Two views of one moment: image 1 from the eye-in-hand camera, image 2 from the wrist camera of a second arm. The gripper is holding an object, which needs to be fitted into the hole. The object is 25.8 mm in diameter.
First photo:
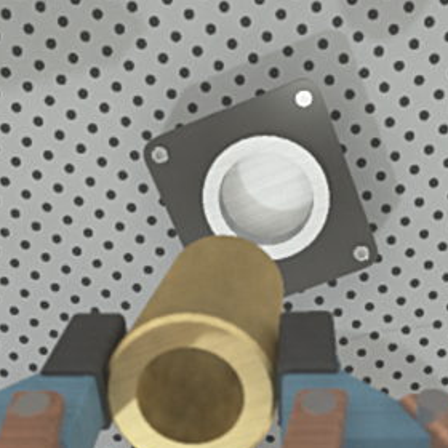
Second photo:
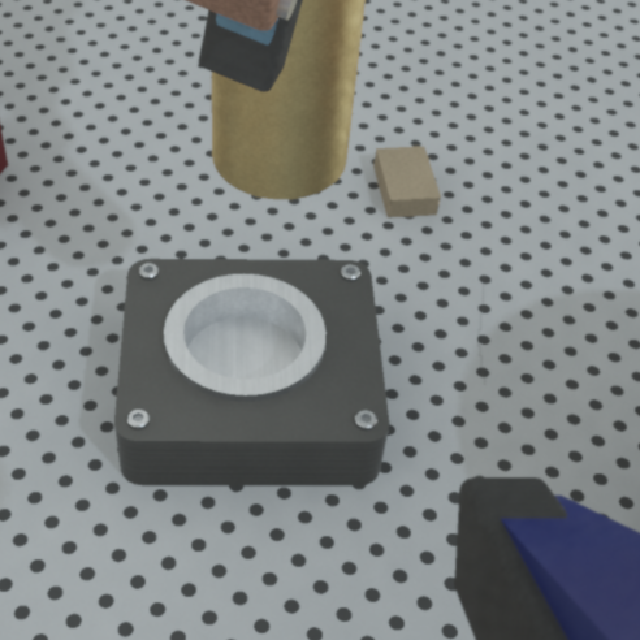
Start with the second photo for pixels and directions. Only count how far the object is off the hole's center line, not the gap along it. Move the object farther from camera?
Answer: Yes

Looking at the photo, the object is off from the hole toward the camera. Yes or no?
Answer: Yes

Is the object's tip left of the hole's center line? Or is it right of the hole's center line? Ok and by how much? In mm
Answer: 6 mm right

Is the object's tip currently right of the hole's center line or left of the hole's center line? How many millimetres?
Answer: 6 mm right
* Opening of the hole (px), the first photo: (266, 199)
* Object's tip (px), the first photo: (224, 291)
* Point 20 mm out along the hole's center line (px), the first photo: (262, 214)
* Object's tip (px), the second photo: (279, 155)
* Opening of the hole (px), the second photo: (244, 331)
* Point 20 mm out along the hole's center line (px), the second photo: (246, 272)
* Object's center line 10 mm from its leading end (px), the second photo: (281, 111)
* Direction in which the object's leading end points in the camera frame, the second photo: [-0.02, 0.65, 0.76]
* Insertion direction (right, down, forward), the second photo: [-0.02, 0.65, 0.76]
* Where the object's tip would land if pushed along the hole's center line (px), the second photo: (268, 359)
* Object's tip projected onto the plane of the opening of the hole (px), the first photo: (246, 225)

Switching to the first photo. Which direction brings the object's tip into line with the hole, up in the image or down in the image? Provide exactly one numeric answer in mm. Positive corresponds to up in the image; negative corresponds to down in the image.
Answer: +8

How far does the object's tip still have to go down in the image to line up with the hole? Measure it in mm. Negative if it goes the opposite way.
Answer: -8

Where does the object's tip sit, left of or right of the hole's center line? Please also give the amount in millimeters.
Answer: 6 mm left

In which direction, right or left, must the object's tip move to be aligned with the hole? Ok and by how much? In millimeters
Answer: 6 mm right
